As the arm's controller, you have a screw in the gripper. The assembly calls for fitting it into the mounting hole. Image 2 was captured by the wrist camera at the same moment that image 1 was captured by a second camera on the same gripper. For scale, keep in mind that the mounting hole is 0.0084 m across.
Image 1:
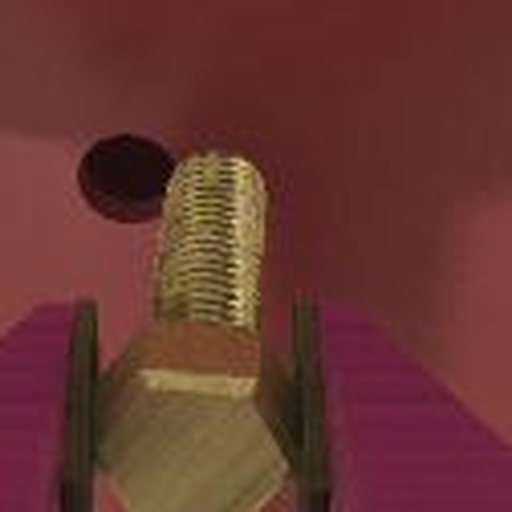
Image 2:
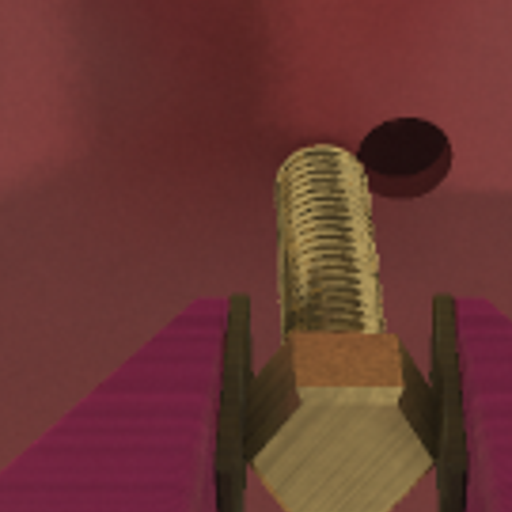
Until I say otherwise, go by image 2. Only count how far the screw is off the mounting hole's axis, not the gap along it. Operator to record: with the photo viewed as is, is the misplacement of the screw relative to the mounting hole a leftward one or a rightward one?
Leftward
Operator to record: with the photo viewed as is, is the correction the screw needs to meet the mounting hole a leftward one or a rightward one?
Rightward
